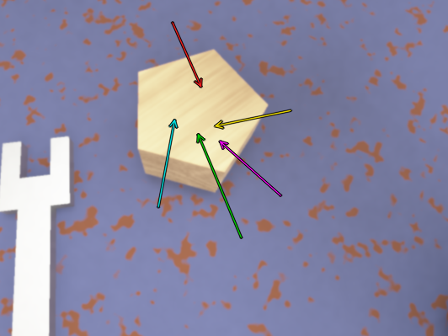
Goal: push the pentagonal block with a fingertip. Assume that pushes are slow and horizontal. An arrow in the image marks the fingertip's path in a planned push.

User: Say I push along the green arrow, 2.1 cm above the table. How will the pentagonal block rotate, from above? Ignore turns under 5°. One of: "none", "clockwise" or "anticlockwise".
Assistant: none
